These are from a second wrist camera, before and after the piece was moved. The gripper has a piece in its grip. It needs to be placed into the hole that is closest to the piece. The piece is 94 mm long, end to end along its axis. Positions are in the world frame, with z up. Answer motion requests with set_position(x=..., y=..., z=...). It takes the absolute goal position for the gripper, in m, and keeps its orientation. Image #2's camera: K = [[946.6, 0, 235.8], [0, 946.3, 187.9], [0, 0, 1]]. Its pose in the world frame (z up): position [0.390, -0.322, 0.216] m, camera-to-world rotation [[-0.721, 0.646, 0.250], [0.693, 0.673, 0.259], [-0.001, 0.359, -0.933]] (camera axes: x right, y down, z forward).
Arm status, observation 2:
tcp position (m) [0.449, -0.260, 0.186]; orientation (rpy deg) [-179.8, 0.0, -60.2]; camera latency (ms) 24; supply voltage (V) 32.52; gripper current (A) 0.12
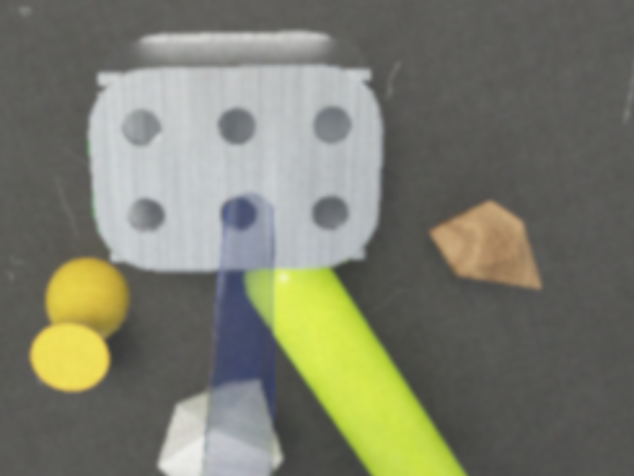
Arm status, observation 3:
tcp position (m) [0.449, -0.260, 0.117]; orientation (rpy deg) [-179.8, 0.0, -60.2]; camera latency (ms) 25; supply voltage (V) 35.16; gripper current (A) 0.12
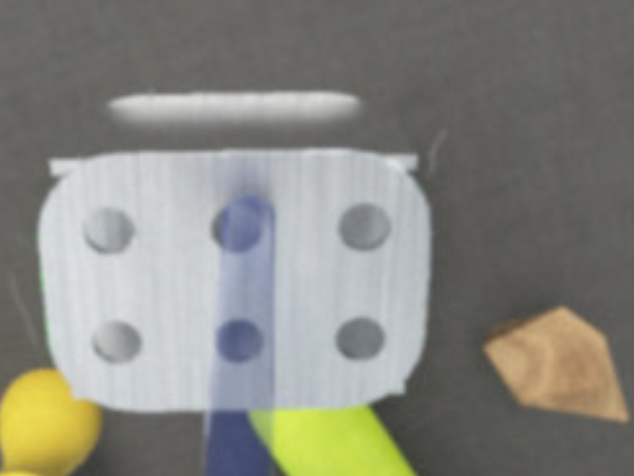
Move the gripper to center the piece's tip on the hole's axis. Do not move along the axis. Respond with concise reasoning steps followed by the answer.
Now at [0.449, -0.260, 0.117]
Move by [0.005, 0.001, 0.000]
x: 0.449 + 0.005 = 0.454
y: -0.260 + 0.001 = -0.259
z: 0.117 + 0.000 = 0.117
So: set_position(x=0.454, y=-0.259, z=0.117)
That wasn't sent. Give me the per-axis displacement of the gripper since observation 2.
[0.000, 0.000, -0.069]
